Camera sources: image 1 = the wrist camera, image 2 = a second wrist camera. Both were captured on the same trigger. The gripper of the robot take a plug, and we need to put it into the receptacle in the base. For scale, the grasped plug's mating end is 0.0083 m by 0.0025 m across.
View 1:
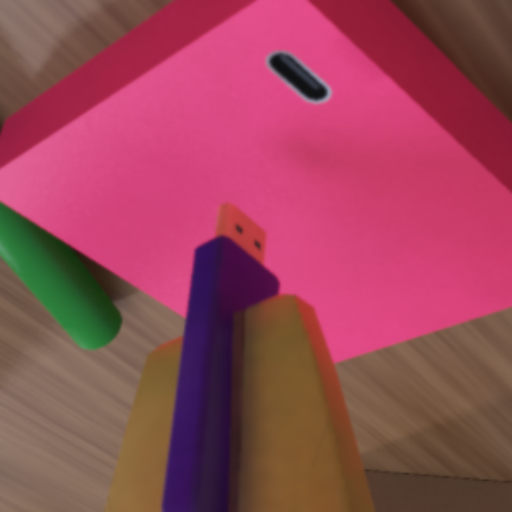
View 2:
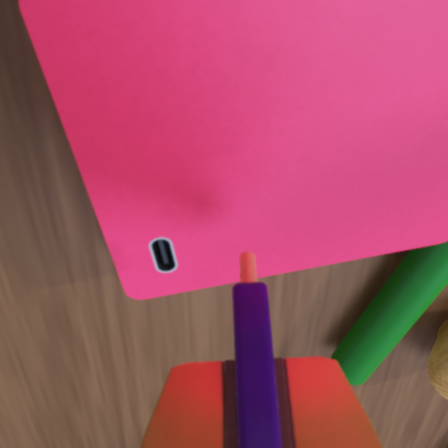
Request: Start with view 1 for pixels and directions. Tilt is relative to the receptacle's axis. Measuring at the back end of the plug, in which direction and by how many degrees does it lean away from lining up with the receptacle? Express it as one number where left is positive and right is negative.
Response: -4°
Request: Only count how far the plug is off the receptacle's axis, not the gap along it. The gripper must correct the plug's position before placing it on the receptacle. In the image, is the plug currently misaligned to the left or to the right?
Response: To the left
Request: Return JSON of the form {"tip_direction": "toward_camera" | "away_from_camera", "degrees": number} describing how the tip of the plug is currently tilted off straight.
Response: {"tip_direction": "away_from_camera", "degrees": 5}
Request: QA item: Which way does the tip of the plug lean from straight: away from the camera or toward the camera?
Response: The tip leans 5° away from the camera.
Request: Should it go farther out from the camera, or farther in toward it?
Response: Farther in toward the camera, 15.1 mm.
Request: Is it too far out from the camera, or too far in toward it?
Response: Too far out from the camera, 15.1 mm.
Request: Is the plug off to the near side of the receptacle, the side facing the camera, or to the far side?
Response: far
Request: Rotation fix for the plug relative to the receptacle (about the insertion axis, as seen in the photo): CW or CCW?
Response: CCW
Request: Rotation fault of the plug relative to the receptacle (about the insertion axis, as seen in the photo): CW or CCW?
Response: CW
